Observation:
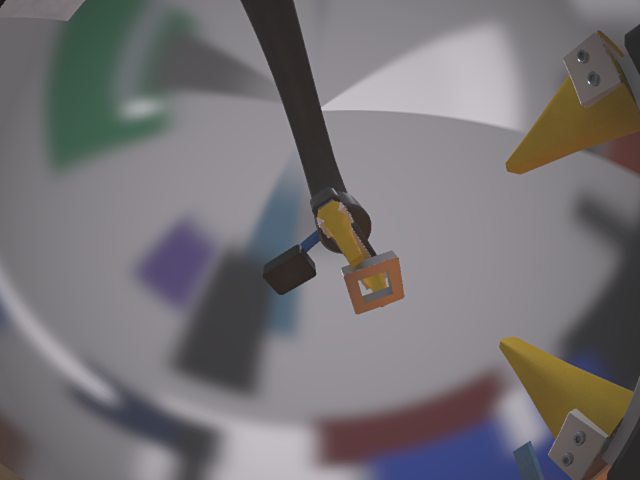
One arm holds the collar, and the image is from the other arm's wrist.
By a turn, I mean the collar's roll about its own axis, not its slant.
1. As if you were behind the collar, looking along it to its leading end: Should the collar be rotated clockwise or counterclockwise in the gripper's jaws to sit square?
clockwise
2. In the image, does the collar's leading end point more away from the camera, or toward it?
toward
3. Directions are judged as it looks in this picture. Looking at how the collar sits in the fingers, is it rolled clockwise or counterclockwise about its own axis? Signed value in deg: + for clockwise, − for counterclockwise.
16
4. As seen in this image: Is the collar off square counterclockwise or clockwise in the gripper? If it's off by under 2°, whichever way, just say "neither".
clockwise
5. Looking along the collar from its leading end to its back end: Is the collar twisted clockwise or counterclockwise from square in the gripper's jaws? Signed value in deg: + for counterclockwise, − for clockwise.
-16
